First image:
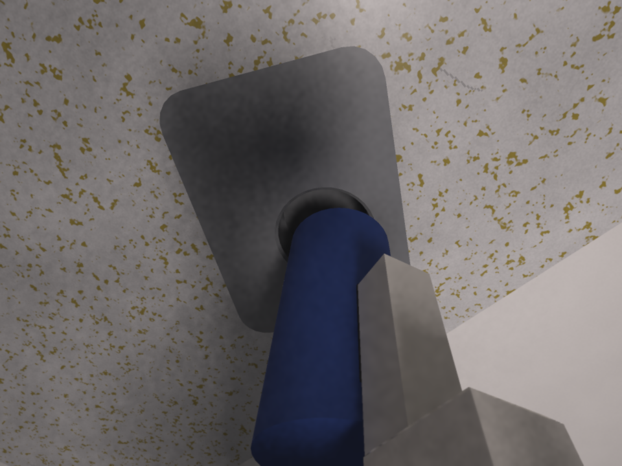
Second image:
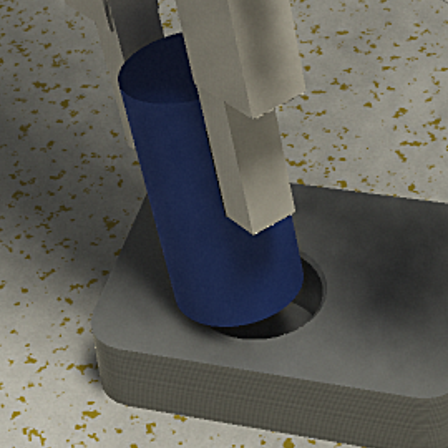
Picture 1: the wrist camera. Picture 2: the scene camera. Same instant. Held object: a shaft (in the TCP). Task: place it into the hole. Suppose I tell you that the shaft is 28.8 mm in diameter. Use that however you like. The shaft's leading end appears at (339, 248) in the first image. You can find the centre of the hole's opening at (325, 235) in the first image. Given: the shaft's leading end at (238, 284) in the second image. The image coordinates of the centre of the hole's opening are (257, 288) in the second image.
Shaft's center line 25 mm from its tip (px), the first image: (338, 314)
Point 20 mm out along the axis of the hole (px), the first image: (325, 271)
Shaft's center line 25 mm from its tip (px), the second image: (217, 192)
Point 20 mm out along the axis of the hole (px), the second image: (253, 223)
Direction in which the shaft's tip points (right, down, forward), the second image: [0.21, 0.79, 0.57]
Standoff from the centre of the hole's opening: 4.3 mm
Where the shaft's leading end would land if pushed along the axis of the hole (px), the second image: (239, 298)
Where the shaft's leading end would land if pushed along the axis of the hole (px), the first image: (338, 241)
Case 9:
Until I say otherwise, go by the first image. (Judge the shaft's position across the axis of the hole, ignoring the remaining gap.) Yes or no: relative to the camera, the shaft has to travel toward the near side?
Yes
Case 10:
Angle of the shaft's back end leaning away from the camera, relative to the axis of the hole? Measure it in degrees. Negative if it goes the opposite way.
9.6
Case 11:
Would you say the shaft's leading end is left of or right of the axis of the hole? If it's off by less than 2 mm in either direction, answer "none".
Right
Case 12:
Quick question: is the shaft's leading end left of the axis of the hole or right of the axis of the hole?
Right
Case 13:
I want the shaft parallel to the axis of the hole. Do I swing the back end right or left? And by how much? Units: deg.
3.5° right
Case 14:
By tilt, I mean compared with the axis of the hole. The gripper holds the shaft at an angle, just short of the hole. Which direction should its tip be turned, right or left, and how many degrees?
Left, 3.5 degrees
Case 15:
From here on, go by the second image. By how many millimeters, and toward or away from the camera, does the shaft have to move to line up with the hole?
2.6 mm away from the camera.
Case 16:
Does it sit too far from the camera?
No.
